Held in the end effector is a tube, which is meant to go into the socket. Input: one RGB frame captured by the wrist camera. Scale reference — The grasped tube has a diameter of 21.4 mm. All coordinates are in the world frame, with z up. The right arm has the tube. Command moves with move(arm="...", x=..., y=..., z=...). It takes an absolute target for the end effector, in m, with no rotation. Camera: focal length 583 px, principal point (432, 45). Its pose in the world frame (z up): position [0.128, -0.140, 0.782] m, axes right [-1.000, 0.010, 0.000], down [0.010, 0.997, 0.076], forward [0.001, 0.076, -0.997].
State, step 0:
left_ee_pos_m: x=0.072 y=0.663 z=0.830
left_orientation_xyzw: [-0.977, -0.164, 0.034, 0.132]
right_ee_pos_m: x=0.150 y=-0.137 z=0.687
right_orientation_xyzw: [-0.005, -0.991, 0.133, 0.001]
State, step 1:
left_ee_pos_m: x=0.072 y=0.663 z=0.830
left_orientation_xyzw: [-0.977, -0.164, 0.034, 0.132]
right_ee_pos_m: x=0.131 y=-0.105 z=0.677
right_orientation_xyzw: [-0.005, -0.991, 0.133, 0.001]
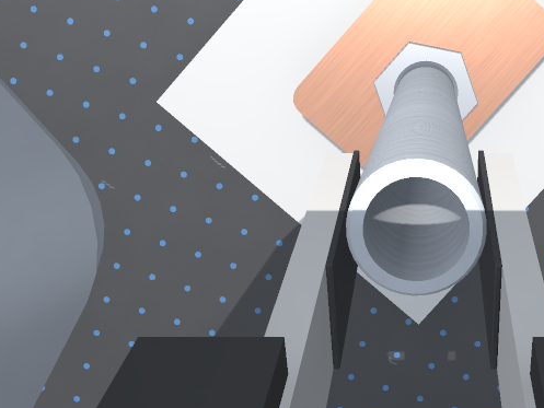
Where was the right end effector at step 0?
x=0.150 y=-0.137 z=0.687

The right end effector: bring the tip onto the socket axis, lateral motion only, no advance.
move(arm="right", x=0.131, y=-0.105, z=0.677)

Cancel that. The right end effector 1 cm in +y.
move(arm="right", x=0.131, y=-0.095, z=0.677)
